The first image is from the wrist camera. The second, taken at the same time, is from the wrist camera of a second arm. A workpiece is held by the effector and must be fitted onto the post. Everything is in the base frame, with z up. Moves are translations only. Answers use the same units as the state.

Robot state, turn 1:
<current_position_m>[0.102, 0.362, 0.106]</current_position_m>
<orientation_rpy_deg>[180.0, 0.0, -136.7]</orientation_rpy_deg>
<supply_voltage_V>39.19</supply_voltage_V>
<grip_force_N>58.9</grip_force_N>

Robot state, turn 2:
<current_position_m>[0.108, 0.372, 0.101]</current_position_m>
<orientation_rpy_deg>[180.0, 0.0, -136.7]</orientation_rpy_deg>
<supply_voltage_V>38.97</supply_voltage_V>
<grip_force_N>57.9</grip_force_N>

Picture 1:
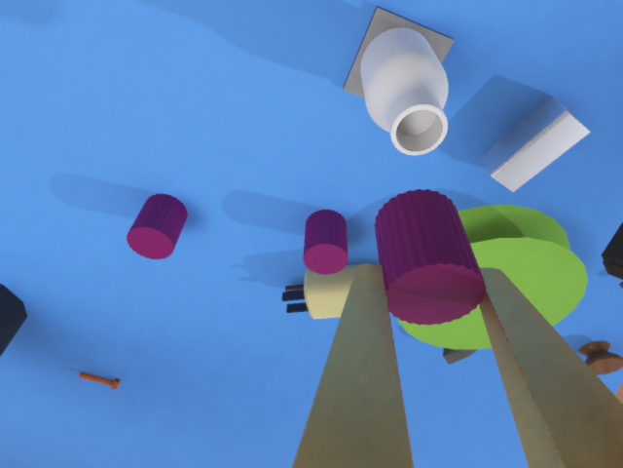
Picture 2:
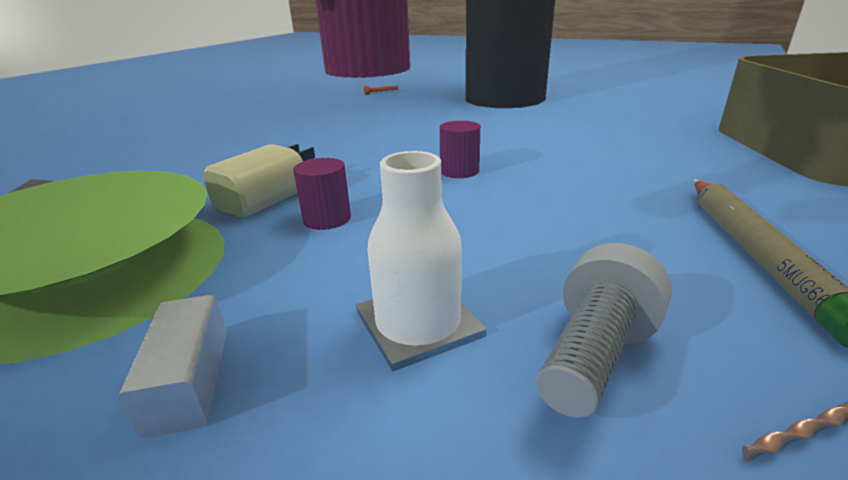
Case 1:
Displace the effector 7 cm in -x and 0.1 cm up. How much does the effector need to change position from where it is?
[-0.070, 0.000, 0.001]
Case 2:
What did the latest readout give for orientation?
[180.0, 0.0, -136.7]
